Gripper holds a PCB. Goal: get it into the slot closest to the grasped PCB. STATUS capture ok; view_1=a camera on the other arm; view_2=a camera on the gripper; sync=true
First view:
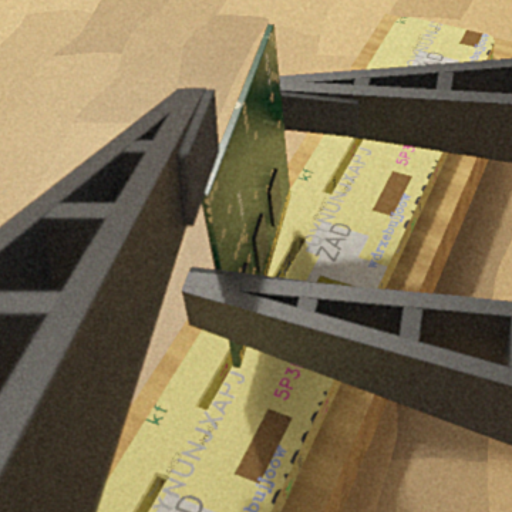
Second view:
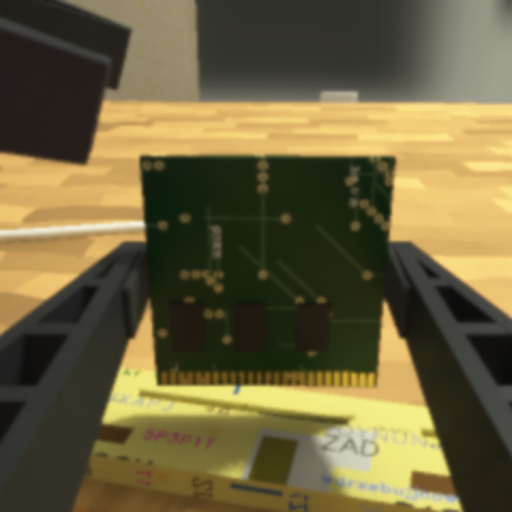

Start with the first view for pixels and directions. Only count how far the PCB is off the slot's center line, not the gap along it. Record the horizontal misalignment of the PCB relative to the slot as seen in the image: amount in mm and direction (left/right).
3.3 mm right
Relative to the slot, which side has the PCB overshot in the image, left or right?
Right
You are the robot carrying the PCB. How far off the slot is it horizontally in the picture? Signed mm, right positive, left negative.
+3.3 mm
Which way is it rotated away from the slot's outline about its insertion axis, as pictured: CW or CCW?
CCW
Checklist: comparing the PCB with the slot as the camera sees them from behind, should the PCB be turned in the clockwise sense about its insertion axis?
Yes
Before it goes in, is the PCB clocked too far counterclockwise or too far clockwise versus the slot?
counterclockwise
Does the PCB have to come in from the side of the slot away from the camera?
Yes
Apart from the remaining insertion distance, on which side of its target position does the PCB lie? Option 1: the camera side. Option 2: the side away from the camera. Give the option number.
2
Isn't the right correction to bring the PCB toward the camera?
Yes
